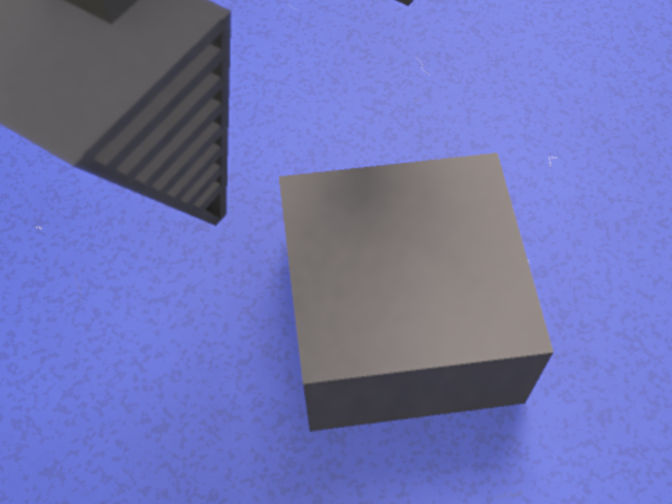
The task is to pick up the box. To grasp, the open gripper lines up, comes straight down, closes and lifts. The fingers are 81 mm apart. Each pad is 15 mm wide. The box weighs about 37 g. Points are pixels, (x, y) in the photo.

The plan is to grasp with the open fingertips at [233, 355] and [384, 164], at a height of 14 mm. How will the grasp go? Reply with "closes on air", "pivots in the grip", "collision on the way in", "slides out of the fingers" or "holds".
slides out of the fingers
